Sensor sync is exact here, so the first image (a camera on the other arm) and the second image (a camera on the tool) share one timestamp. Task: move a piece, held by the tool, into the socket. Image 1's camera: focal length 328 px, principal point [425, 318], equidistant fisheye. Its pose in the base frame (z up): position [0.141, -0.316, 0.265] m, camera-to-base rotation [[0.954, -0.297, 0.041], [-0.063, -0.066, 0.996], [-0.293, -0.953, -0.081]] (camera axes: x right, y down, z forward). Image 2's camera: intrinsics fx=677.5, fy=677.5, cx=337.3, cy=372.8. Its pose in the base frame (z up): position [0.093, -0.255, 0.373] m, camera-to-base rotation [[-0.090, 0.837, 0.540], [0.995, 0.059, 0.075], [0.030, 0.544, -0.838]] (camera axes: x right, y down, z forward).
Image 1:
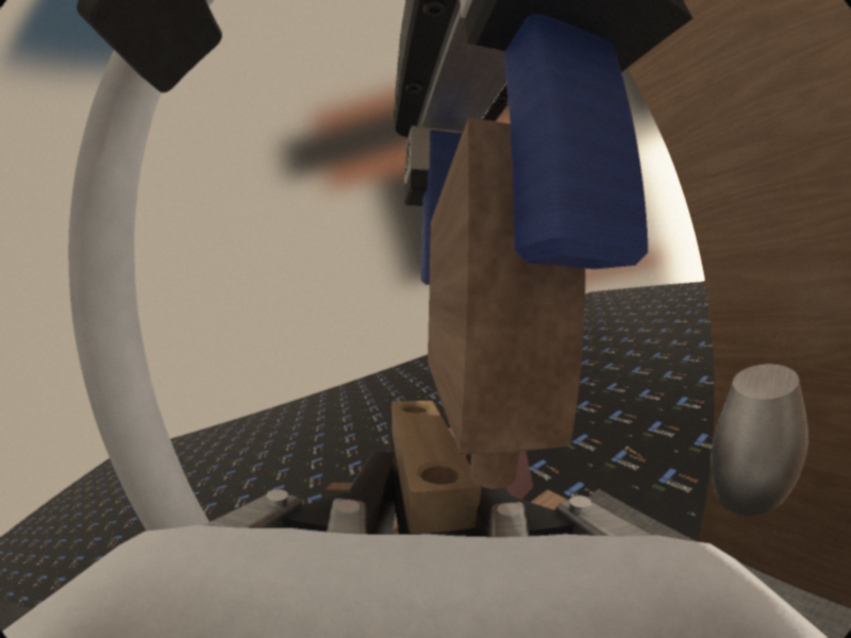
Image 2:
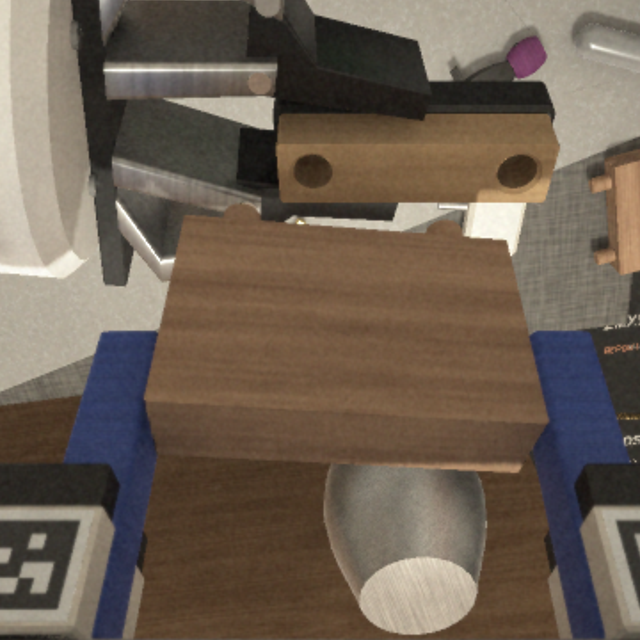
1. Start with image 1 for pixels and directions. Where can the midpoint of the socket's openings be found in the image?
[424, 433]

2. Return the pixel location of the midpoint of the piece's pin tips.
[469, 431]

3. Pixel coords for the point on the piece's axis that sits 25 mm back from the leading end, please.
[475, 327]

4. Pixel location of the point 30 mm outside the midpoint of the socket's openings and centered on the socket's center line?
[427, 327]

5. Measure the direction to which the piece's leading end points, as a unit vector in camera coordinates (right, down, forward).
[-0.02, 1.00, 0.06]

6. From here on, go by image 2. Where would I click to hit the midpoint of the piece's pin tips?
[344, 224]

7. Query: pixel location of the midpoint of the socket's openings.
[415, 174]

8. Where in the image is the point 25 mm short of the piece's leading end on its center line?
[344, 306]

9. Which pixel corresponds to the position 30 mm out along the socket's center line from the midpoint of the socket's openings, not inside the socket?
[426, 269]

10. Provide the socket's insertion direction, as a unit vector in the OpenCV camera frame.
[0.00, -0.78, 0.62]

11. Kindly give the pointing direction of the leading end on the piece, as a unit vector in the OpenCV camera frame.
[0.00, -0.78, 0.62]

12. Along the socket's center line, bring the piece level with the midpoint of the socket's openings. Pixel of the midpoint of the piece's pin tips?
[343, 205]

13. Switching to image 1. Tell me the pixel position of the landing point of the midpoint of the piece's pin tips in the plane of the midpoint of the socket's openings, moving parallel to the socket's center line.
[467, 455]

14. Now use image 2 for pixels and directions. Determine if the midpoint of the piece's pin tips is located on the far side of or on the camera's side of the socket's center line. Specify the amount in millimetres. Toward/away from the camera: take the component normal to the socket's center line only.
6.7 mm to the far side

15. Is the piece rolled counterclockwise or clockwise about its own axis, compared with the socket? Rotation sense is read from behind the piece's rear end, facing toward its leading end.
clockwise

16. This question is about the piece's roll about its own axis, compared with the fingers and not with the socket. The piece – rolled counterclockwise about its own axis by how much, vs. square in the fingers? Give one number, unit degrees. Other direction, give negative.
-6

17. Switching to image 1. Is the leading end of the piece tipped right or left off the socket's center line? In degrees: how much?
0°
